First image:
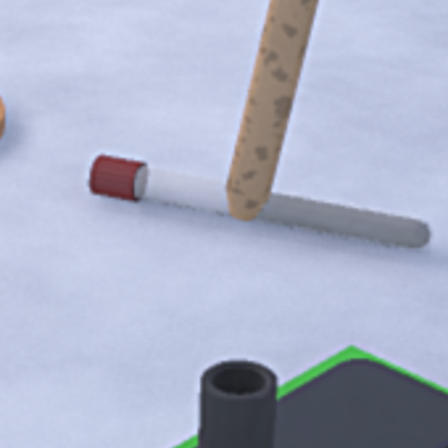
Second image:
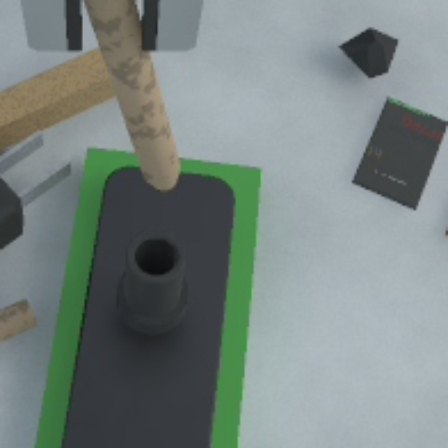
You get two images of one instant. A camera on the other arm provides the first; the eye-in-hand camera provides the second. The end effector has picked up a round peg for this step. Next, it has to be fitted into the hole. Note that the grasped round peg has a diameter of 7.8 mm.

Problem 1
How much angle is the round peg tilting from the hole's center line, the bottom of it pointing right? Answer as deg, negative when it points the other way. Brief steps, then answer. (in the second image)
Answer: Bottom at (164, 180)
50 mm back along its center line: (117, 25)
If it were straight, that would be at (178, 23)
The difference has a component of 60.9 px left
At about 6.16 px/mm, that's 60.9 / 6.16 = 9.9 mm
Its back end leans asin(9.9 / 50) = 11° that way, so its bottom points right
Final answer: 11

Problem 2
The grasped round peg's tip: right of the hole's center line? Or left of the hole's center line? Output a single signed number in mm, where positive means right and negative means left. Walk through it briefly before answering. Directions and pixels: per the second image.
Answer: Bottom at (164, 180), hole at (155, 255)
Gap along the axis ≈ 33.0 mm
Pushed straight in, it lands at (158, 253)
Its miss has a component of 2.4 px right
Scale that way ≈ 4.3 px/mm
Offset = 2.4 / 4.3 = 0.6 mm
Final answer: 0.6
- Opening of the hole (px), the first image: (239, 378)
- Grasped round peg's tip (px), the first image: (242, 213)
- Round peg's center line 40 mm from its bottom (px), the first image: (291, 10)
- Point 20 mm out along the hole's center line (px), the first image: (243, 279)
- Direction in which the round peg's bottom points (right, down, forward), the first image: [-0.25, 0.86, 0.43]
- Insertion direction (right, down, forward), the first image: [-0.08, 0.93, 0.36]
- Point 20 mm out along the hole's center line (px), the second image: (159, 213)
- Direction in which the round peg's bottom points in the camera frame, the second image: [0.20, 0.45, 0.87]
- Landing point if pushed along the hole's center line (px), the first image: (234, 378)

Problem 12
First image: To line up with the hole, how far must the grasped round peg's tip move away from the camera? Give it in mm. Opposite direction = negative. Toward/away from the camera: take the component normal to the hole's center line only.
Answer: 0.1
